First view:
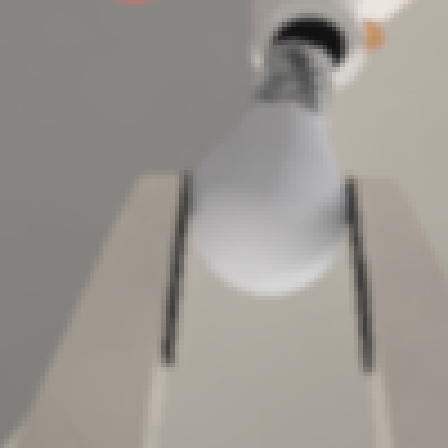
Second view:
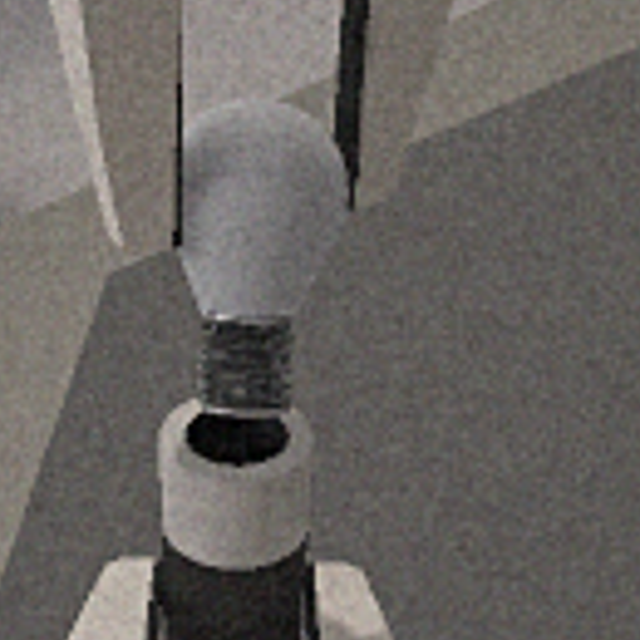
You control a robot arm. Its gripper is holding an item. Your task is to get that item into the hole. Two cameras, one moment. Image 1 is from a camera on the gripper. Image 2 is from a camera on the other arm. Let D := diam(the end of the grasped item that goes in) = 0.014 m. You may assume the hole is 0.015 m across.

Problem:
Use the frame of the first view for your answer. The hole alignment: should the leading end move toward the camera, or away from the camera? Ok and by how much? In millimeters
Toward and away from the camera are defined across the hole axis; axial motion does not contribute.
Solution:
1.3 mm toward
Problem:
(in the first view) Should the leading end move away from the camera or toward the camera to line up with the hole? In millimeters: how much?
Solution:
1.3 mm toward
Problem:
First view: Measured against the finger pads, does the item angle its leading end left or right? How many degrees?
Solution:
11 degrees right
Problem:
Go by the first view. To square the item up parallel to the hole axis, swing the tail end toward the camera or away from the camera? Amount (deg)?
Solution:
17 degrees toward
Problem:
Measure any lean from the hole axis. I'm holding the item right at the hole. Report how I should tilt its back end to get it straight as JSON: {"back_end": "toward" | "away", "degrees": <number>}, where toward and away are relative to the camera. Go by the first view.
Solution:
{"back_end": "toward", "degrees": 17}
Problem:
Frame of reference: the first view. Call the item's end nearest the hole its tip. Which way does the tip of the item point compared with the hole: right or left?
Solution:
Right
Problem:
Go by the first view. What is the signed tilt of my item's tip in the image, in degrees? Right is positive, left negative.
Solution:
12°
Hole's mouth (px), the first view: (308, 48)
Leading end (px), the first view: (298, 64)
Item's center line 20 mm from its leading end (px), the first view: (279, 155)
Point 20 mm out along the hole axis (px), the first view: (313, 115)
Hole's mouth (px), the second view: (236, 434)
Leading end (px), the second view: (244, 406)
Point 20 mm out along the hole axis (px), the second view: (239, 310)
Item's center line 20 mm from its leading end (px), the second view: (250, 266)
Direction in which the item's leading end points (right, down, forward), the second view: [-0.04, 0.99, 0.12]
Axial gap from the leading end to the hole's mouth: 3.2 mm
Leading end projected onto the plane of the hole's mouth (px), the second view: (244, 425)
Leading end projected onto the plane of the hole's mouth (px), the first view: (298, 54)
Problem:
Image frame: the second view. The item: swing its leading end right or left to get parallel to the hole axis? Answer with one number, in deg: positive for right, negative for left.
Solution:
1
